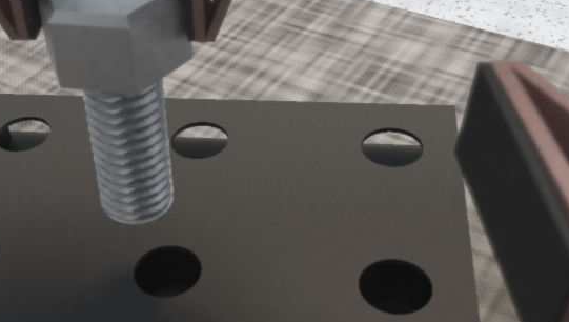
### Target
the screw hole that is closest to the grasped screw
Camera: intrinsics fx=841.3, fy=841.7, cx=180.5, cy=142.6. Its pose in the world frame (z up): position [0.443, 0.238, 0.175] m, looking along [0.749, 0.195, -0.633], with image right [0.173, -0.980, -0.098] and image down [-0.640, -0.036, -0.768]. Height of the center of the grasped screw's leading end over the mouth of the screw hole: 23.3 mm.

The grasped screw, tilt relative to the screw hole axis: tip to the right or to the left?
left
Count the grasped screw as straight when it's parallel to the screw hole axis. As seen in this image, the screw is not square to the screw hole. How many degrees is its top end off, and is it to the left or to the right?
2 degrees, to the right
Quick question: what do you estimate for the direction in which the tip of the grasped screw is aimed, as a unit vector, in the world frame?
[0.00, 0.04, -1.00]
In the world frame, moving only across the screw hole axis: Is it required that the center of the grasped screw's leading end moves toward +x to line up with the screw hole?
yes
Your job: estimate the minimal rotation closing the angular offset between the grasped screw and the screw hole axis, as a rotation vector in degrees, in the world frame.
[-2, 0, 0]
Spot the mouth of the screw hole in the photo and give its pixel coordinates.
x=167, y=270
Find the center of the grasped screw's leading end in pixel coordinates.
x=137, y=201
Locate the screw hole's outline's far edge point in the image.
x=163, y=246
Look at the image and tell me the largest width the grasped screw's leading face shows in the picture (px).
67
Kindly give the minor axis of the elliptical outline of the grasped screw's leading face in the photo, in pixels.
46
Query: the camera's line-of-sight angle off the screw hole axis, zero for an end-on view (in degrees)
42
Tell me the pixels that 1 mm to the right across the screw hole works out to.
4.3
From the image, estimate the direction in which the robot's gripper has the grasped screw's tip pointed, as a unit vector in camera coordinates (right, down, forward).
[0.06, 0.77, 0.64]
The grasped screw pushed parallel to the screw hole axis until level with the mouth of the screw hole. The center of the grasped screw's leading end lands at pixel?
x=150, y=273
